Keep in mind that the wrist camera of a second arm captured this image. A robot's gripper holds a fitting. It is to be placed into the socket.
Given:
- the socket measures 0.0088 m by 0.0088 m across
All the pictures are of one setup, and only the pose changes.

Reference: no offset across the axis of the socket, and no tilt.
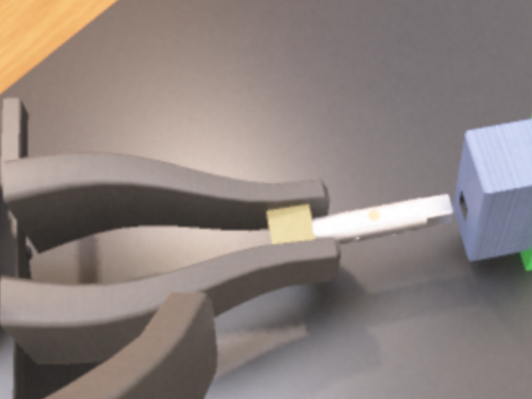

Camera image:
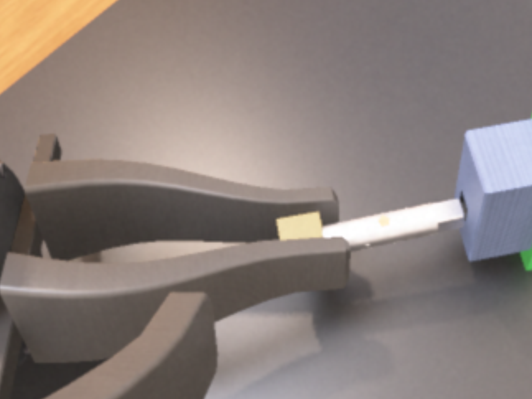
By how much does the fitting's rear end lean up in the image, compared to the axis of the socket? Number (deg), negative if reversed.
-1

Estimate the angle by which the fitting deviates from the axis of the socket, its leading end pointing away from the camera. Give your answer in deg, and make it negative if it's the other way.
-2
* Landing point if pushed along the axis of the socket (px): [466, 211]
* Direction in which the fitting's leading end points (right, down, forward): [0.98, -0.21, 0.04]

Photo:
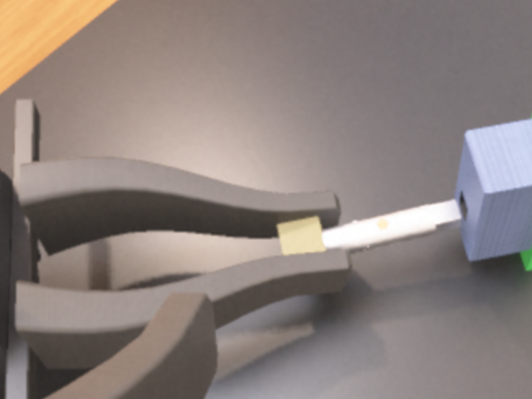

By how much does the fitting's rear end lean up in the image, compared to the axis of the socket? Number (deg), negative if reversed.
-2

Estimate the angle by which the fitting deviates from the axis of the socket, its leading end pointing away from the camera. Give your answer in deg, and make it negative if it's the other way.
-2
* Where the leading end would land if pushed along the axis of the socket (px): [463, 212]
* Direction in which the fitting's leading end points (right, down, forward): [0.97, -0.23, 0.03]

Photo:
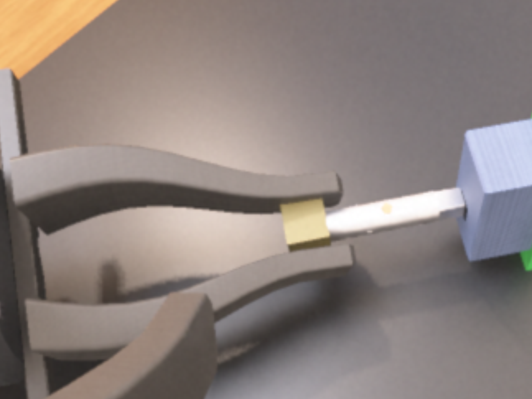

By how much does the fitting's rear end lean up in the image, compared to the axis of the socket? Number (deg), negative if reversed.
0

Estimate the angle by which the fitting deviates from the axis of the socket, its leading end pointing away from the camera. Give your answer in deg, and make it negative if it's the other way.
0
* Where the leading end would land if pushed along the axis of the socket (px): [462, 201]
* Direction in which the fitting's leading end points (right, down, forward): [0.98, -0.19, 0.08]
